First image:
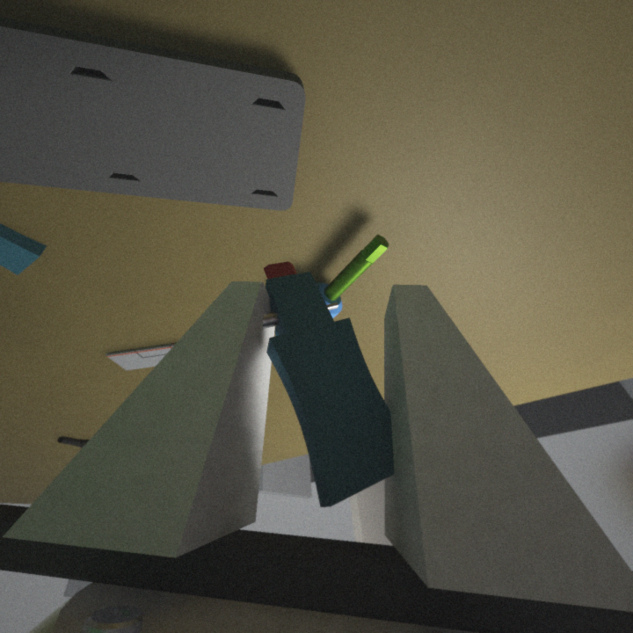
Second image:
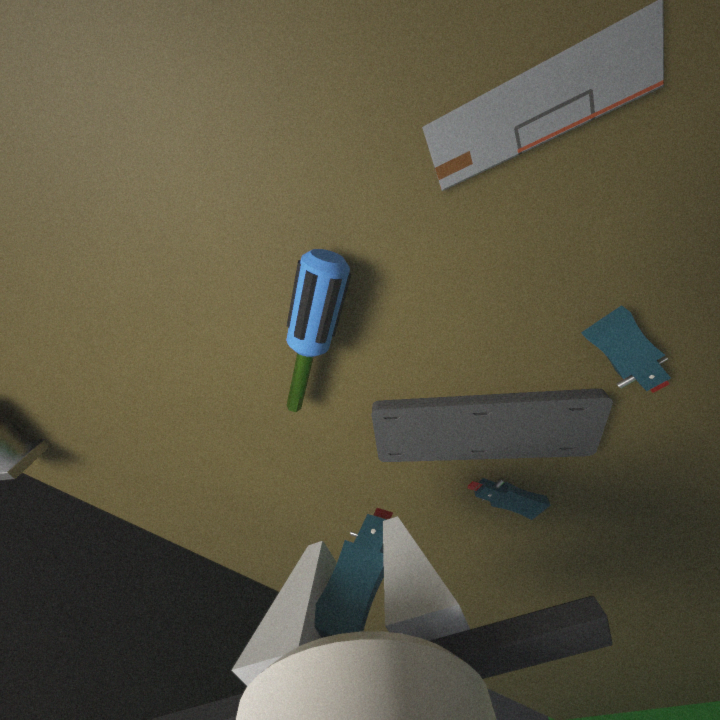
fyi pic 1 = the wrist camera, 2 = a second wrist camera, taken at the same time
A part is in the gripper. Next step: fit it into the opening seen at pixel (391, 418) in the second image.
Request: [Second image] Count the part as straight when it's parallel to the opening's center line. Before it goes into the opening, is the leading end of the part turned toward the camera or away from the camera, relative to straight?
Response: away

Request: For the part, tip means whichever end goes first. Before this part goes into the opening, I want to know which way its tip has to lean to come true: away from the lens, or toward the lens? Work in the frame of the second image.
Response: Toward the lens

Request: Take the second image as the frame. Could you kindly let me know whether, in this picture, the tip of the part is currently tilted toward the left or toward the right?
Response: The tip is tilted toward the right.

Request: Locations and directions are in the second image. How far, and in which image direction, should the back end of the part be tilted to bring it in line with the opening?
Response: 19° to the right

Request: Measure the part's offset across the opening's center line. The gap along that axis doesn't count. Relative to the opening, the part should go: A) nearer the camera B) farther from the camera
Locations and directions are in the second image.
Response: A

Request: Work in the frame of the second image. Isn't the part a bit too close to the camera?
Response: No

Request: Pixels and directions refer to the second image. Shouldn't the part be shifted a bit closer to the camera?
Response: Yes

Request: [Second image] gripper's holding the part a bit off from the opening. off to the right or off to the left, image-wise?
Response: to the left

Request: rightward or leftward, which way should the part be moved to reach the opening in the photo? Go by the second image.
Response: rightward

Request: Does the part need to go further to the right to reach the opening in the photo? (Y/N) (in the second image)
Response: Y
